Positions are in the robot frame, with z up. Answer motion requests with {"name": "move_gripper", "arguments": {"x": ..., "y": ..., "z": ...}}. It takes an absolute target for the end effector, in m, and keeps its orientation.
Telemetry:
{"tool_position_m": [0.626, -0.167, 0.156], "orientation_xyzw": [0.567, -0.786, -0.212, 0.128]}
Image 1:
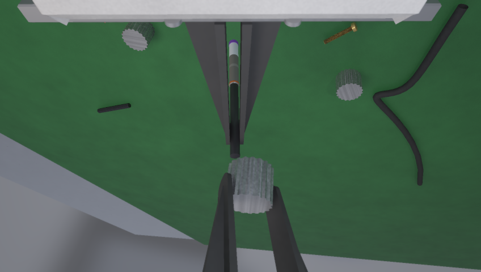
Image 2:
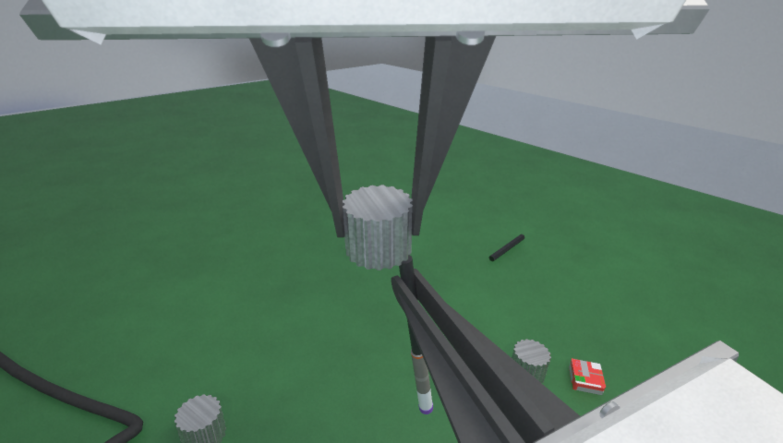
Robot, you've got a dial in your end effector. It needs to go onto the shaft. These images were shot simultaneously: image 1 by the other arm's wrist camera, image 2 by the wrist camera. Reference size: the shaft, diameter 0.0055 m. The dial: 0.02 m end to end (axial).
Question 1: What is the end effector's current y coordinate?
-0.167
